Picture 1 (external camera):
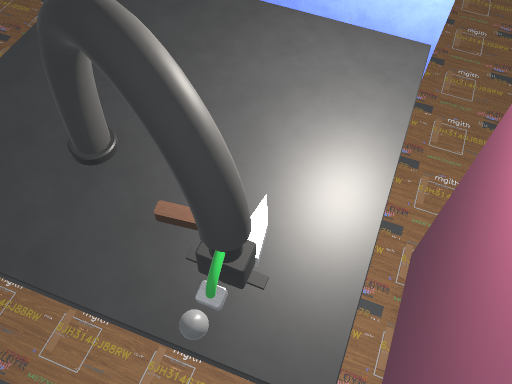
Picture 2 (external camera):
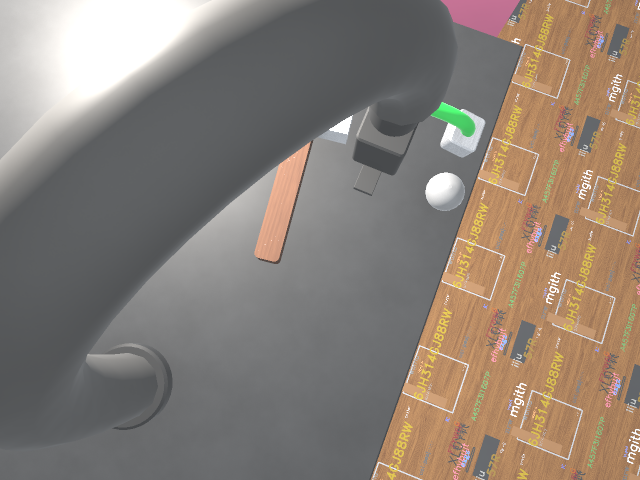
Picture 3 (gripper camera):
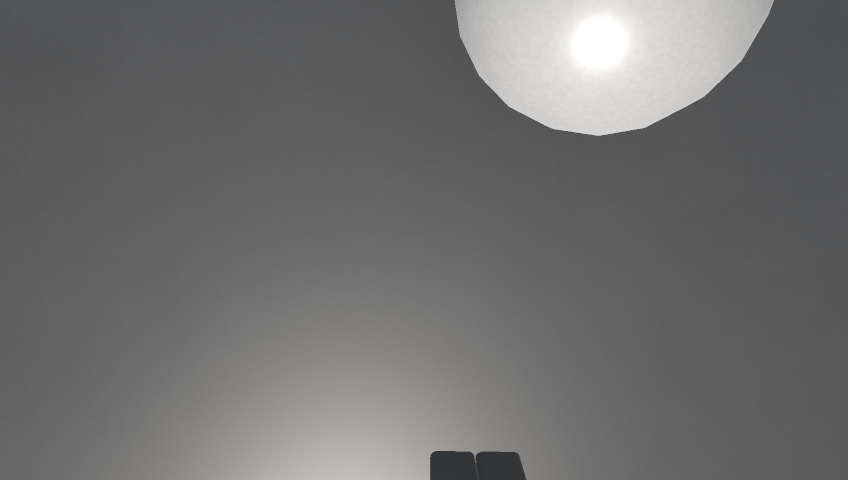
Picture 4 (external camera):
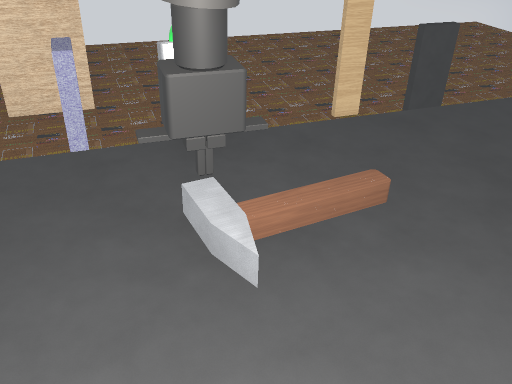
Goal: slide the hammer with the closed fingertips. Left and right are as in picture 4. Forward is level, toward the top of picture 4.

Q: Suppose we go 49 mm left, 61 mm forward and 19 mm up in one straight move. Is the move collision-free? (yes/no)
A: yes
